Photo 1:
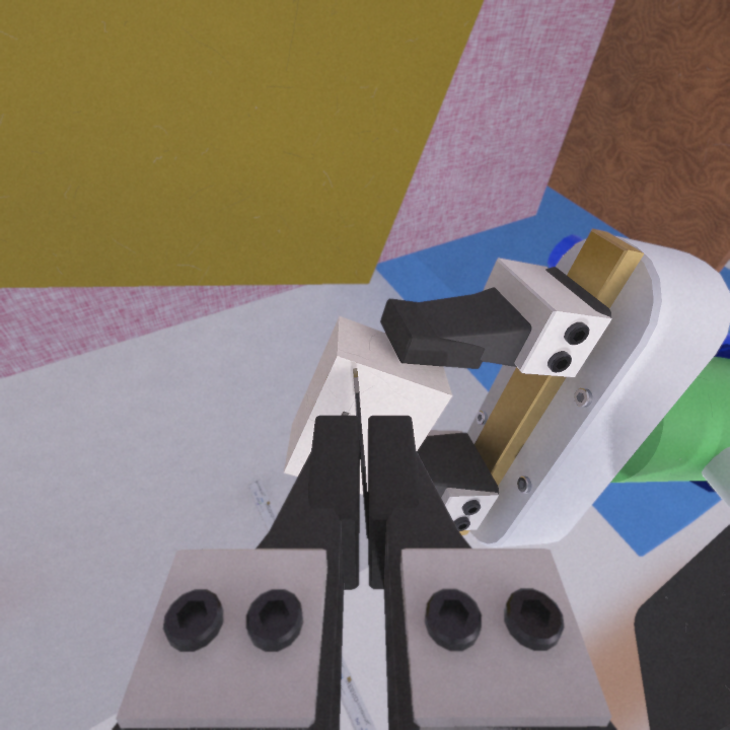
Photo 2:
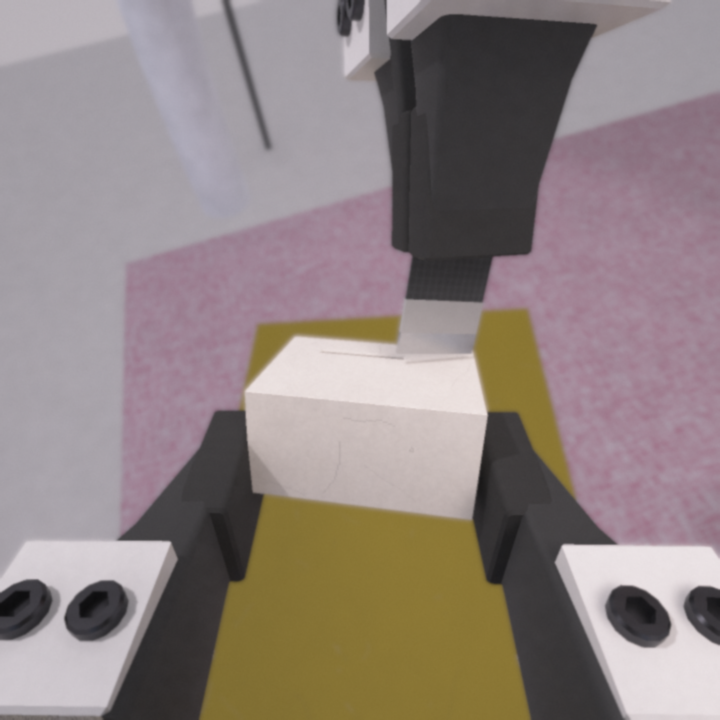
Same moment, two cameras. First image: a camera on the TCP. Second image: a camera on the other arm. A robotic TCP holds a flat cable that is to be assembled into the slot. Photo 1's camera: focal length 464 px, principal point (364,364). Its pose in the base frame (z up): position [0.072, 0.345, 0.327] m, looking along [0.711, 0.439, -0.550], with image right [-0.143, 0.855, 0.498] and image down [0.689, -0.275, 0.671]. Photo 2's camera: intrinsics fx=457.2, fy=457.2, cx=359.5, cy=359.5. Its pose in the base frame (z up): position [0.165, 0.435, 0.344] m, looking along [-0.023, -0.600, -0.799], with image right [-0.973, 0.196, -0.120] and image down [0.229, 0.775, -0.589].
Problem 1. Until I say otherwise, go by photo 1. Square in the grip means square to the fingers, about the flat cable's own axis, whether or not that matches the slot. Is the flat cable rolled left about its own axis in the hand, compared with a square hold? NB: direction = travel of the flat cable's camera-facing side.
Yes
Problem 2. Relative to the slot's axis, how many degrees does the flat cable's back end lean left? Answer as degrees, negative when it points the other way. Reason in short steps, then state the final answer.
Tip at (357,398)
30 mm back along its center line: (365,496)
If it were straight, that would be at (358,508)
The difference has a component of 6.2 px right
At about 6.15 px/mm, that's 6.2 / 6.15 = 1.0 mm
Its back end leans asin(1.0 / 30) = 2° that way, so its tip points left
Answer: -2
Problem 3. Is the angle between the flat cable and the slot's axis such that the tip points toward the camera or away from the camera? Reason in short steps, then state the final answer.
If it were straight, the flat cable would be seen about 37° from end-on
It's seen about 32° from end-on
Its back end leans 37 - 32 = 5° toward the camera, so its tip points away from the camera
Answer: Away
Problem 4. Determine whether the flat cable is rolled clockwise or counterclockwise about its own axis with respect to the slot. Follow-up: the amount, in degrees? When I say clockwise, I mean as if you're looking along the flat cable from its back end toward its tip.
Counterclockwise, 26°
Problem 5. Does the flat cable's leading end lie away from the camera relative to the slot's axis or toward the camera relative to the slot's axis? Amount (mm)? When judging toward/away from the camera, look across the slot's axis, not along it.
Toward, 12.5 mm
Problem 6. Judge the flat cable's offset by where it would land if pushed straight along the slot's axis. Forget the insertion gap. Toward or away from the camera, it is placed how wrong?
Too much toward the camera
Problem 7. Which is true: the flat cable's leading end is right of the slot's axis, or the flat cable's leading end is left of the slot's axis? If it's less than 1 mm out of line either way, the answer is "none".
Right
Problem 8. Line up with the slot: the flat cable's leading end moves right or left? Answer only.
Left
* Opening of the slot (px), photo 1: (333,437)
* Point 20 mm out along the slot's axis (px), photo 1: (330,504)
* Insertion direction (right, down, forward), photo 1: [-0.02, -0.53, 0.84]
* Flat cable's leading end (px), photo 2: (434,352)
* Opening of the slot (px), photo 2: (362,354)
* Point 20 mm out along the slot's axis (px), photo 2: (366,247)
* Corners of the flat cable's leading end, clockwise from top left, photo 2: (395,351), (469,352), (471,354), (397,353)
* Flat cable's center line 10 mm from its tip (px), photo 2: (444,300)
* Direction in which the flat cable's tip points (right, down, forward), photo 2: [-0.12, 0.92, 0.38]
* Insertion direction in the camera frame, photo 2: [-0.03, 0.93, 0.36]
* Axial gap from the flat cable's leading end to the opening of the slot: 1.6 mm
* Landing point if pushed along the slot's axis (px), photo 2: (433,360)
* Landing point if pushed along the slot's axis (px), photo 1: (356,394)
